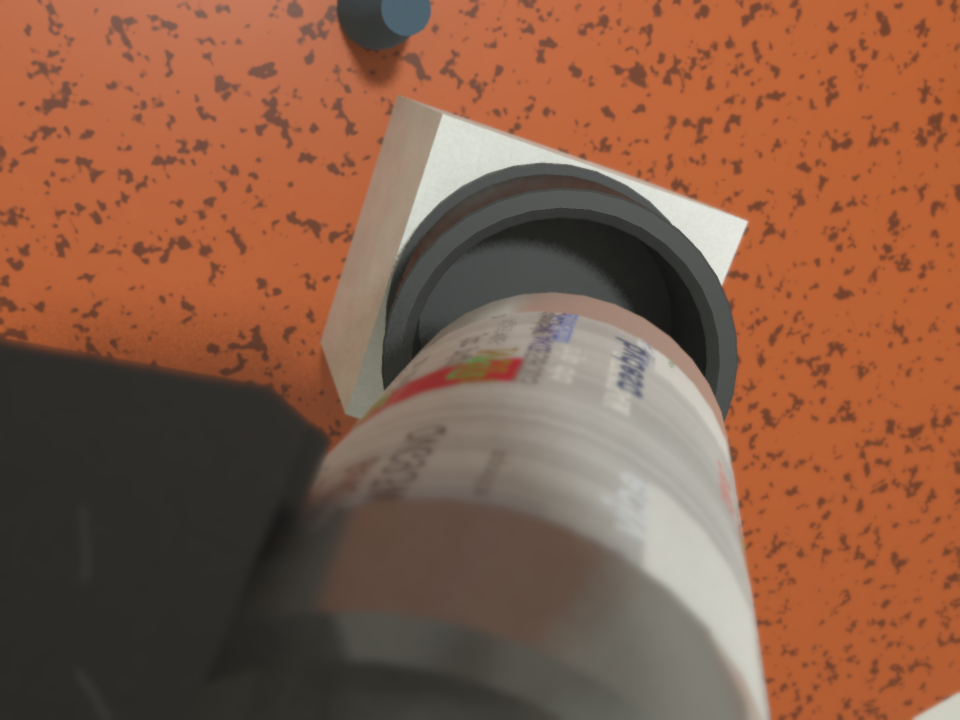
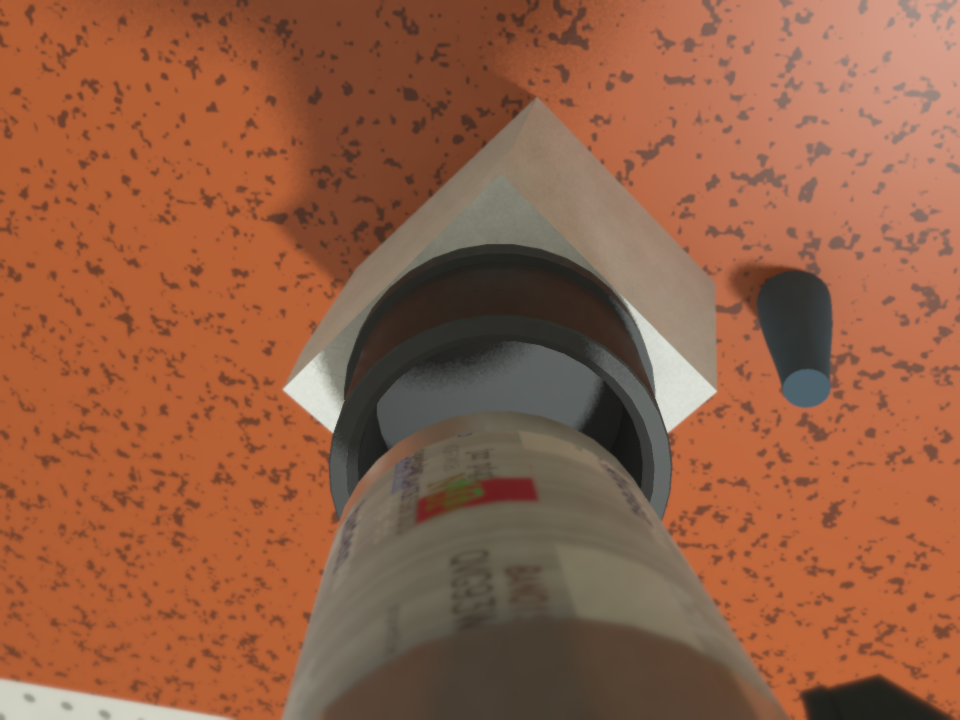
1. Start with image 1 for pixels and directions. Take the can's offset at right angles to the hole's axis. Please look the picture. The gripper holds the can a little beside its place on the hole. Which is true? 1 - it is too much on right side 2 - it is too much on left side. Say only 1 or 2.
2
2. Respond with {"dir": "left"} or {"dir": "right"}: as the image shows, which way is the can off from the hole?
{"dir": "left"}
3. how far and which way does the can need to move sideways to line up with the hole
5 mm right
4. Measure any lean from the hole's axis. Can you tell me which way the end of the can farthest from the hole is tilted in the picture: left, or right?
Left
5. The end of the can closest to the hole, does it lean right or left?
It leans right.
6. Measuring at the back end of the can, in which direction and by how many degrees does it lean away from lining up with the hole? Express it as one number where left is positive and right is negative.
+11°
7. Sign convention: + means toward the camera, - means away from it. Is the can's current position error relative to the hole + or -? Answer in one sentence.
The error is -.
